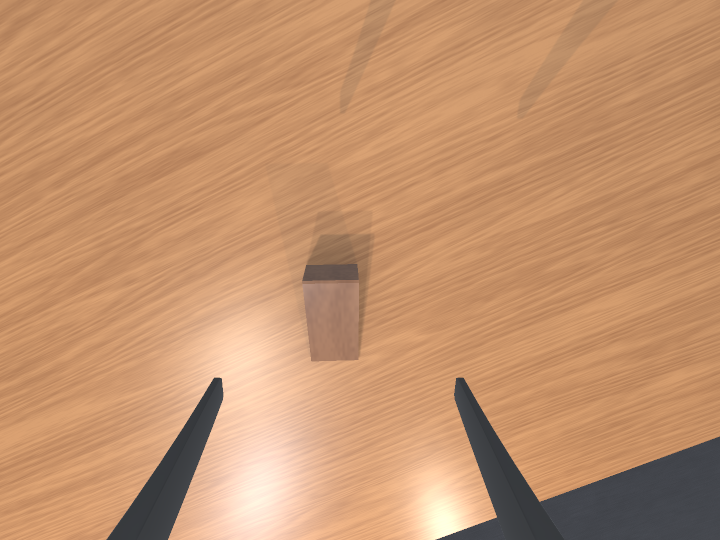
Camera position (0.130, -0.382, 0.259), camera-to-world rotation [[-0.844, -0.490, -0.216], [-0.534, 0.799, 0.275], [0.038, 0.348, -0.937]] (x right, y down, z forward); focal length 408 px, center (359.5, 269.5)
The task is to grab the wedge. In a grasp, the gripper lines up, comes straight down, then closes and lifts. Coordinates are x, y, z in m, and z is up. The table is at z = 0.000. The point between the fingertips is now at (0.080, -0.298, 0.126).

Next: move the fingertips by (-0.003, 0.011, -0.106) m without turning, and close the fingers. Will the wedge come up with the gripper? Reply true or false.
true
